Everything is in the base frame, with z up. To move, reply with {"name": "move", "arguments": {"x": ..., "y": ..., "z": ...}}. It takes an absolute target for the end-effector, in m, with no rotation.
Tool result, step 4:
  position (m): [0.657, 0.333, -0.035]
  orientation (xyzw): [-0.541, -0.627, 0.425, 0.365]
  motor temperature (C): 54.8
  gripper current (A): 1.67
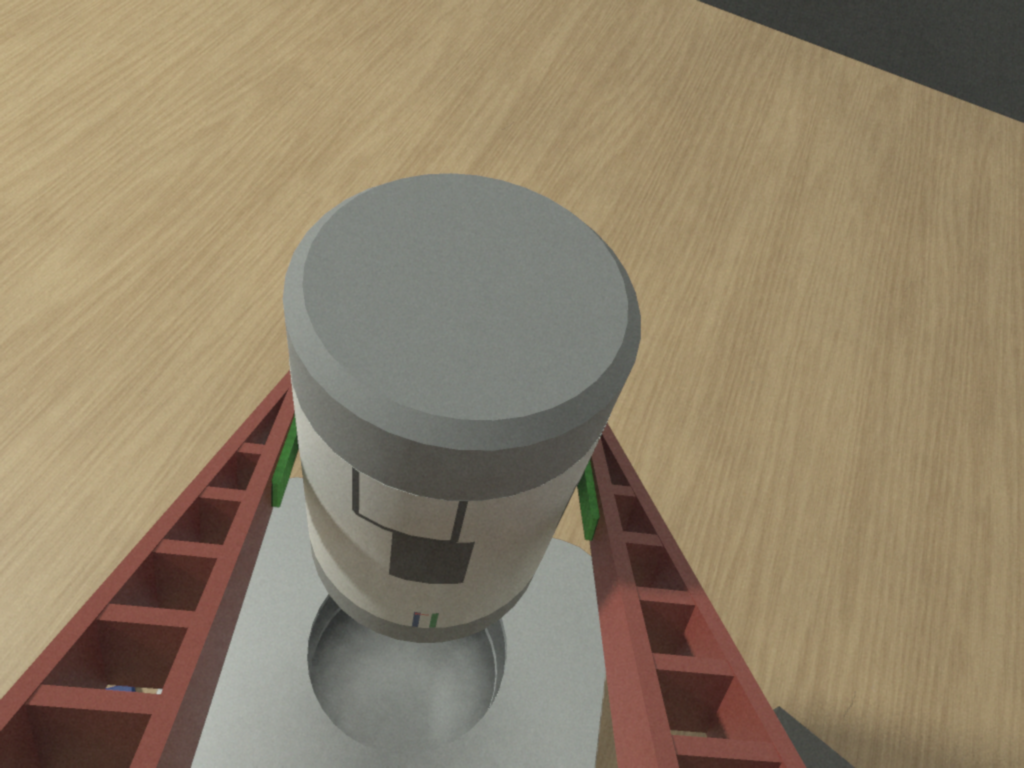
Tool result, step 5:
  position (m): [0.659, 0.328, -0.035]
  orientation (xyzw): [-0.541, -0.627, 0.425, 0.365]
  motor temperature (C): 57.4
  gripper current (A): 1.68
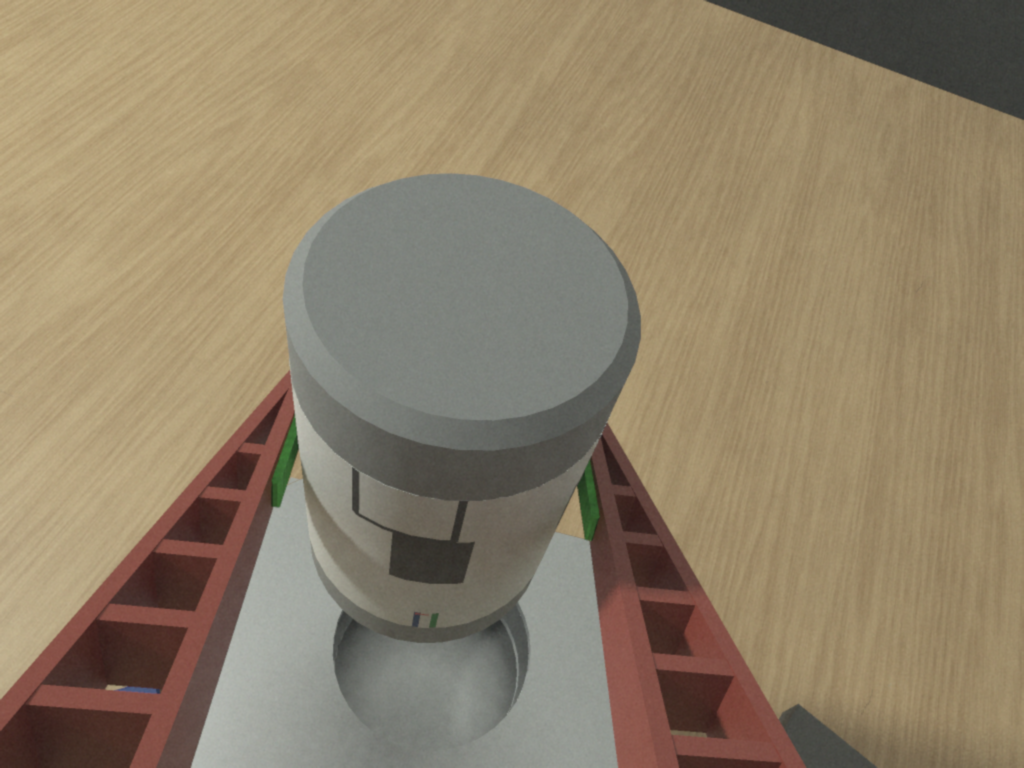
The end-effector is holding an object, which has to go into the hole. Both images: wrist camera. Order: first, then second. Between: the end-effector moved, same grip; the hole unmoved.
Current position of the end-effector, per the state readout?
[0.659, 0.328, -0.035]
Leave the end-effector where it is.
{"name": "move", "arguments": {"x": 0.659, "y": 0.328, "z": -0.035}}
